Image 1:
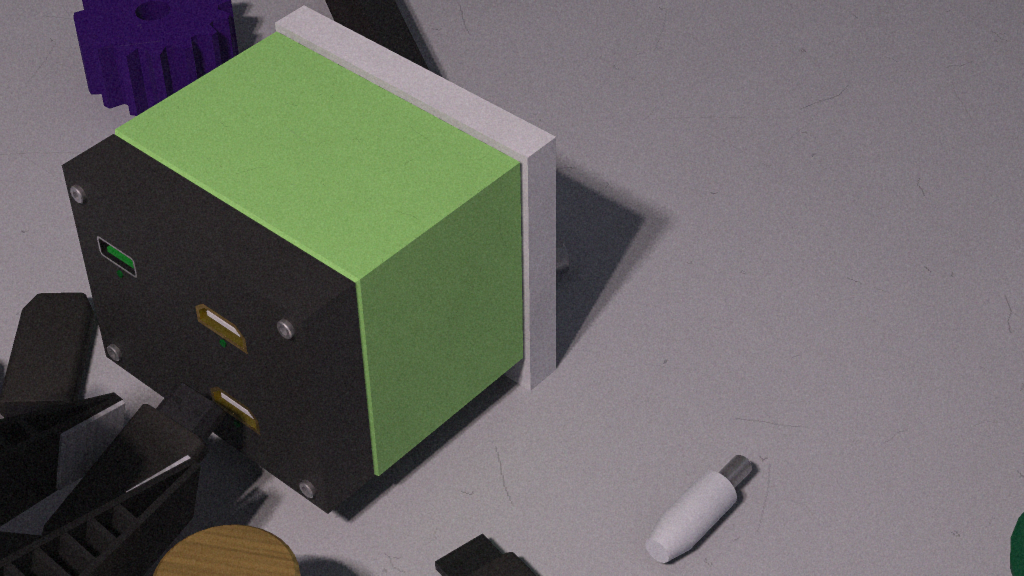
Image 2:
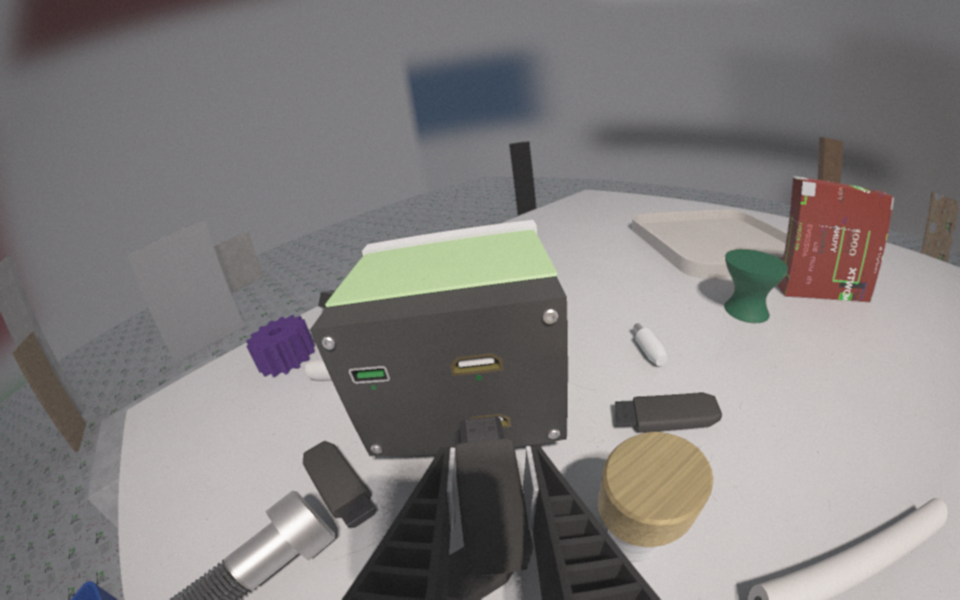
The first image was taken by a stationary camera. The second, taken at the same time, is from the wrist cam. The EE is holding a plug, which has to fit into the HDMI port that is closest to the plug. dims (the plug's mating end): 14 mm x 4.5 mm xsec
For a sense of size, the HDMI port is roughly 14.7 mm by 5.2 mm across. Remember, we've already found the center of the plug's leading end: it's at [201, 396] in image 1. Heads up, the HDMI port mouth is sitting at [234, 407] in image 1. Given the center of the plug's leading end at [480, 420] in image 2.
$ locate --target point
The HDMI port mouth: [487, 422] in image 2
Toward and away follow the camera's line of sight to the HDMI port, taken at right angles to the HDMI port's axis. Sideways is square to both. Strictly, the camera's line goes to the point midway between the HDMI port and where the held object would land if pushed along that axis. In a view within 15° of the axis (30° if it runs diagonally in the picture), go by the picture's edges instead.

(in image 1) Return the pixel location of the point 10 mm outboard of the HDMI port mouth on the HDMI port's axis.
[203, 431]

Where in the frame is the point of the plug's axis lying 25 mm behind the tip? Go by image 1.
[133, 480]

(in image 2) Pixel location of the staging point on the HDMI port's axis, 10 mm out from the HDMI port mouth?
[487, 442]

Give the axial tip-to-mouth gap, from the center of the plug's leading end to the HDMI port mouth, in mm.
7.7 mm

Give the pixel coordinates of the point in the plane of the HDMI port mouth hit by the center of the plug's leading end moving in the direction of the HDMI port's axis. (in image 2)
[479, 404]

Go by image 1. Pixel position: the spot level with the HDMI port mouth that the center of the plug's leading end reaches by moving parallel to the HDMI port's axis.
[226, 378]

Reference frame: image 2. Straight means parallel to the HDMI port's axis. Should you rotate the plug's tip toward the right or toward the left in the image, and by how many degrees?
Toward the right, 6°

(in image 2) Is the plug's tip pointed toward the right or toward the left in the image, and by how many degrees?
Toward the left, 6°

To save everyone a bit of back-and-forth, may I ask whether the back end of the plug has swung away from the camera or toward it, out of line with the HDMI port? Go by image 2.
Away

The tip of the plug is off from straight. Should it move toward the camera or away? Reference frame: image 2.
away

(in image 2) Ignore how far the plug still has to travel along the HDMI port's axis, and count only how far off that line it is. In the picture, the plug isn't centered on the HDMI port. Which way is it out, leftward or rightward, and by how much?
Leftward, 2.5 mm

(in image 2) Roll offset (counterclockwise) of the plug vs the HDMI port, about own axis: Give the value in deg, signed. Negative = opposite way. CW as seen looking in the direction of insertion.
-8

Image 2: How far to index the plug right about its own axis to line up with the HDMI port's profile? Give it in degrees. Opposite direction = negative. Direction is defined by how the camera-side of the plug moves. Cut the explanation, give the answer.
-8

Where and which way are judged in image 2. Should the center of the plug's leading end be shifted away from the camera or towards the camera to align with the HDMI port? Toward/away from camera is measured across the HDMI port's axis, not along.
Away

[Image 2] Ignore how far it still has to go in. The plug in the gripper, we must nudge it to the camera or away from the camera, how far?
Away from the camera, 9.1 mm.

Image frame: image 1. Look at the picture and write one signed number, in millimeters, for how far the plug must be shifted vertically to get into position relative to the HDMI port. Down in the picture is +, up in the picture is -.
+6.9 mm

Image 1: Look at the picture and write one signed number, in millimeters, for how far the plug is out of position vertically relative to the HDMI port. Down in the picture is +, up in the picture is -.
-6.9 mm
